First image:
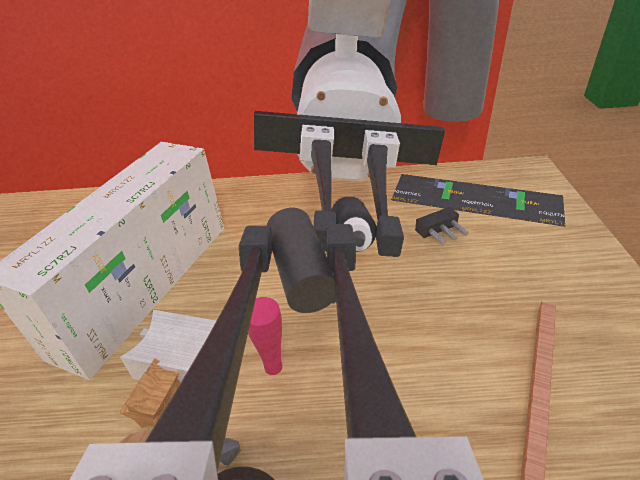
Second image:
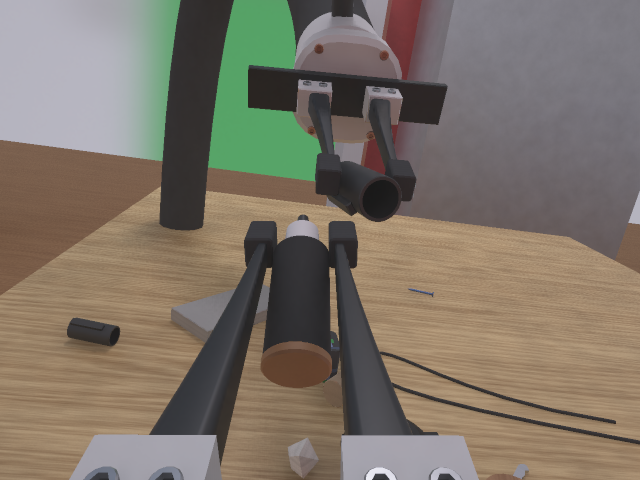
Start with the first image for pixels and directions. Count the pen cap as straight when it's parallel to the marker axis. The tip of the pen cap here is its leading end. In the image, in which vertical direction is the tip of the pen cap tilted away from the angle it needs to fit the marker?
Up

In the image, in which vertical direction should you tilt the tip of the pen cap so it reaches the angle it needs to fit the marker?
Down

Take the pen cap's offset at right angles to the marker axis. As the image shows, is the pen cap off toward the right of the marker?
No

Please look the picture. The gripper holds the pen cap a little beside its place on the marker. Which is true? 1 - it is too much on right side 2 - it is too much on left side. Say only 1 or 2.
2

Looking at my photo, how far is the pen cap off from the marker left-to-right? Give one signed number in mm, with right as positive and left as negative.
-24.9 mm

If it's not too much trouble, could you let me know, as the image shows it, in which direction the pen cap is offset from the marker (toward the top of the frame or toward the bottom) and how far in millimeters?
Toward the top of the frame, 7.0 mm

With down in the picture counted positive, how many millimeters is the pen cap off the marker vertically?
-7.0 mm

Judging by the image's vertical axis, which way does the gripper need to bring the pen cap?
Down

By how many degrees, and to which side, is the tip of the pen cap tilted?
15.1° to the left

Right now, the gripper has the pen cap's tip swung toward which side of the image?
Left
